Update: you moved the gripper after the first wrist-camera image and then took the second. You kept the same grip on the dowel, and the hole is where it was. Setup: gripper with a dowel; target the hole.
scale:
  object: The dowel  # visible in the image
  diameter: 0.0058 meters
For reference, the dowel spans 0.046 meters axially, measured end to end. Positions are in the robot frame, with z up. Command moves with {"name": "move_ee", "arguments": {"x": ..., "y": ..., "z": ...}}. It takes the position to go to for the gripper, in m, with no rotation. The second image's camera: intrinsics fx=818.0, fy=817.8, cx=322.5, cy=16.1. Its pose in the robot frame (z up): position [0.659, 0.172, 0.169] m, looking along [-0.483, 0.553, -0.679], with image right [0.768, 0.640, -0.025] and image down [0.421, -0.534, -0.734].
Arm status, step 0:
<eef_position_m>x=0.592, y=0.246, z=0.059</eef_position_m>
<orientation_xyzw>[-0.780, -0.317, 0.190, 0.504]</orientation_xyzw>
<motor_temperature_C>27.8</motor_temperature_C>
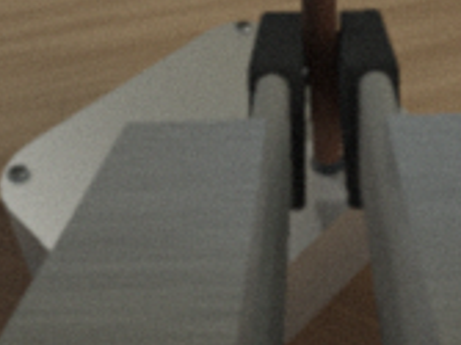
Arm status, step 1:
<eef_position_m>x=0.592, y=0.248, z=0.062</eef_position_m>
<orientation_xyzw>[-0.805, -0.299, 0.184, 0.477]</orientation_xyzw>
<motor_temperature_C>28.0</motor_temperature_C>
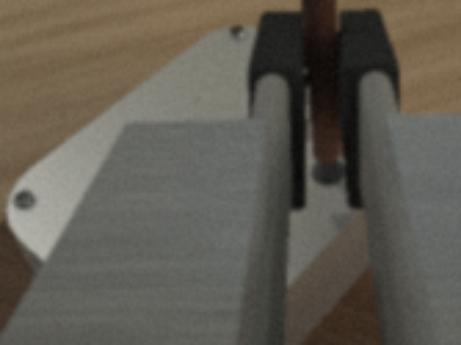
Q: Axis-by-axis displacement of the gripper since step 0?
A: x=0.000, y=0.002, z=0.003
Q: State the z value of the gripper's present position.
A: 0.062
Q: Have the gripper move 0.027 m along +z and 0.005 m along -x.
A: {"name": "move_ee", "arguments": {"x": 0.587, "y": 0.248, "z": 0.089}}
